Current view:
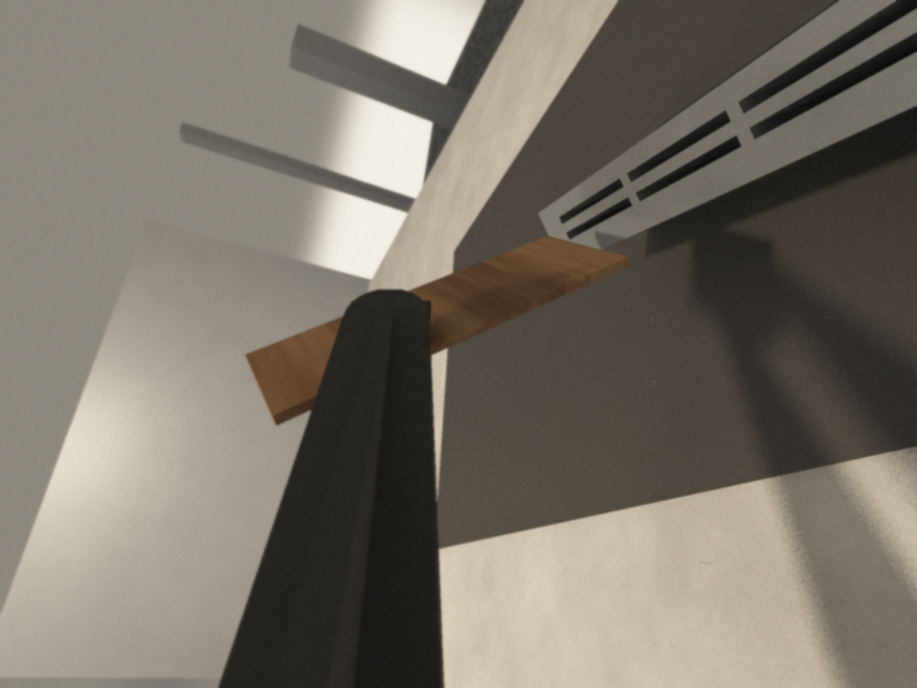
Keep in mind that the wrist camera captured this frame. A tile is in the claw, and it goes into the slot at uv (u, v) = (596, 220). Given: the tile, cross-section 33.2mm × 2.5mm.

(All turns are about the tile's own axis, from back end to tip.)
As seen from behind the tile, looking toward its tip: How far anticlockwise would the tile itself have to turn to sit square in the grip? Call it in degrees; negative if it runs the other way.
-20
